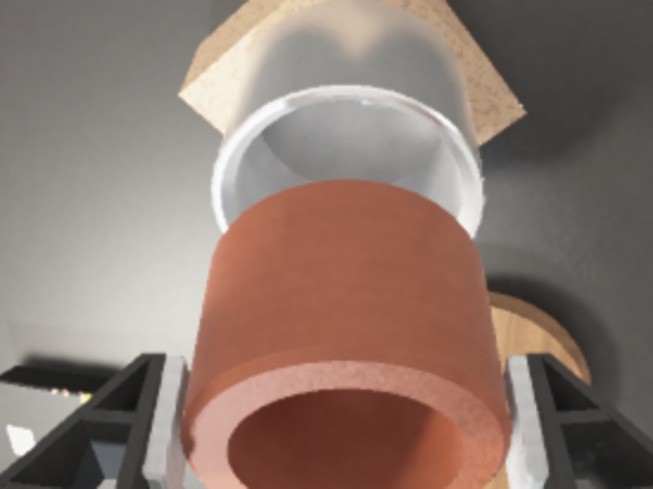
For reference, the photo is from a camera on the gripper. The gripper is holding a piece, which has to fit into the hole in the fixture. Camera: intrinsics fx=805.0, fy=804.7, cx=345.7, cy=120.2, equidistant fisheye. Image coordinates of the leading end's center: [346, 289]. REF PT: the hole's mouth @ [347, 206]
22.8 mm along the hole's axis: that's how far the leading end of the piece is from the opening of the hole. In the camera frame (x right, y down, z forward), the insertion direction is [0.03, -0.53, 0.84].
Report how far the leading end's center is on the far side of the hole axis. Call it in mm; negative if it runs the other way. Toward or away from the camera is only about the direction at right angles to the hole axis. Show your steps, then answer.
Leading end at [346, 289], hole at [347, 206]
Gap along the axis ≈ 22.8 mm
Pushed straight in, it lands at [351, 183]
Its miss has a component of 22.5 px closer to the camera
Scale that way ≈ 5.18 px/mm
Offset = 22.5 / 5.18 = 4.3 mm
Answer: -4.3
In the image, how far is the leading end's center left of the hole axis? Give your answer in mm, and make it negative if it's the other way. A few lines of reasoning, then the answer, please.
Leading end at [346, 289], hole at [347, 206]
Gap along the axis ≈ 22.8 mm
Pushed straight in, it lands at [351, 183]
Its miss has a component of 2.2 px right
Scale that way ≈ 6.55 px/mm
Offset = 2.2 / 6.55 = 0.3 mm
Answer: -0.3
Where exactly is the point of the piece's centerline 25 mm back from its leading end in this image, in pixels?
[346, 449]
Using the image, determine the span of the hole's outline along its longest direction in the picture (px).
231 px
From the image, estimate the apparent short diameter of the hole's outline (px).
181 px
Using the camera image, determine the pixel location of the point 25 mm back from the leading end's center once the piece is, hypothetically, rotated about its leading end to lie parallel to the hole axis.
[338, 449]
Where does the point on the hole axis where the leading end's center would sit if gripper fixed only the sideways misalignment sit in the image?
[342, 312]
